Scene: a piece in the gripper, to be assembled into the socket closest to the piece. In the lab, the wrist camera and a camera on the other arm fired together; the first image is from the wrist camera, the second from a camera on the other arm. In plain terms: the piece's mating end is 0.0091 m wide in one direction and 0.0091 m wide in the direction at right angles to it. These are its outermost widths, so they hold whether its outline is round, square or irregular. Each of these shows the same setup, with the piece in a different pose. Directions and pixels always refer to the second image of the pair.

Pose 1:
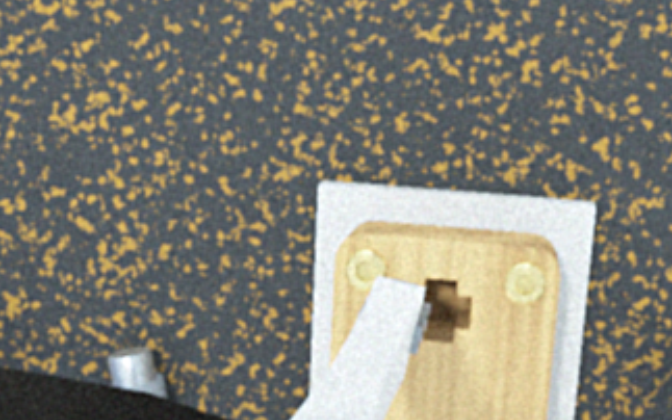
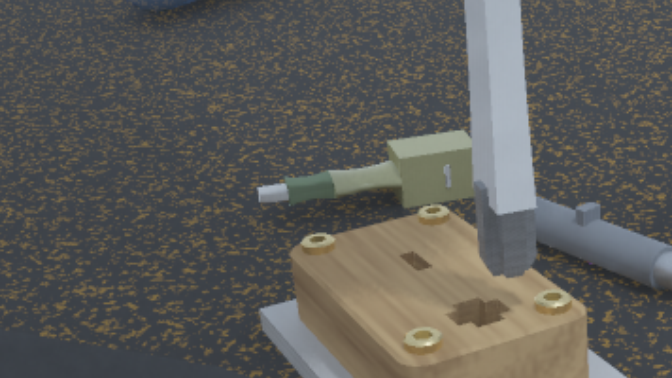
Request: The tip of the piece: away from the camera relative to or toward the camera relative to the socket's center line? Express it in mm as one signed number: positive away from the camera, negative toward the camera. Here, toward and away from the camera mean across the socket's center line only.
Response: +1
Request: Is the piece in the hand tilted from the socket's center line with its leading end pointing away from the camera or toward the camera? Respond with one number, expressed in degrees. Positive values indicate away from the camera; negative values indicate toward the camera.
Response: 0
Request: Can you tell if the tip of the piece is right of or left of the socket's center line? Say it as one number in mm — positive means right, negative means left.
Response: +6
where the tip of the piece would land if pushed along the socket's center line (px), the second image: [511, 308]
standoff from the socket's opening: 7 mm

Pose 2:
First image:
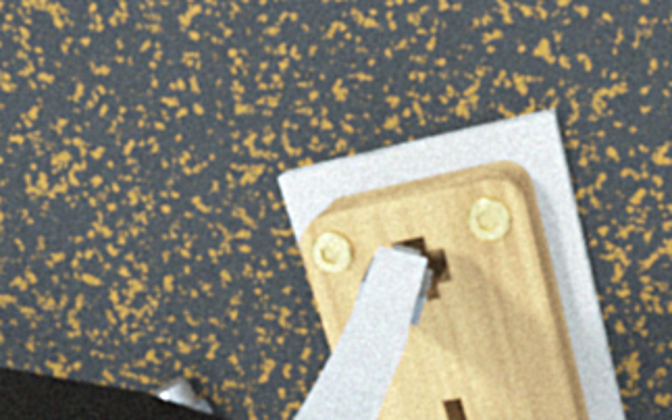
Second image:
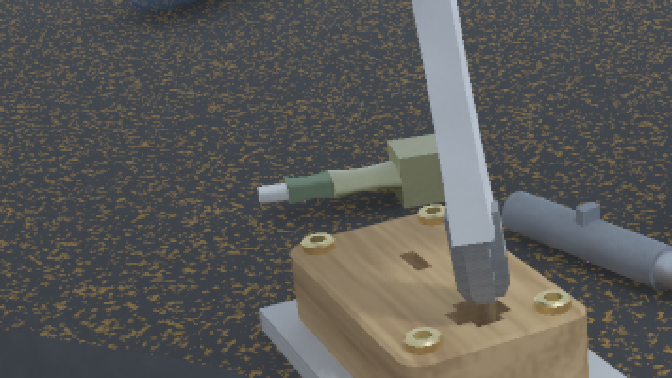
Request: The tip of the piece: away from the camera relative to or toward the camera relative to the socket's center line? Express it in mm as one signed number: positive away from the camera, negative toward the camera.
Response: -1
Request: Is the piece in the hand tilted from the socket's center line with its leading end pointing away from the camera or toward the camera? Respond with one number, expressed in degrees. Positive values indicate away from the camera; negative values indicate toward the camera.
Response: +3
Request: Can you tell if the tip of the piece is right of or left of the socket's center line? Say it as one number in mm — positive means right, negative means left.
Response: +2
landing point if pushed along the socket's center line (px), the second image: [487, 313]
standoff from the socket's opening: 4 mm
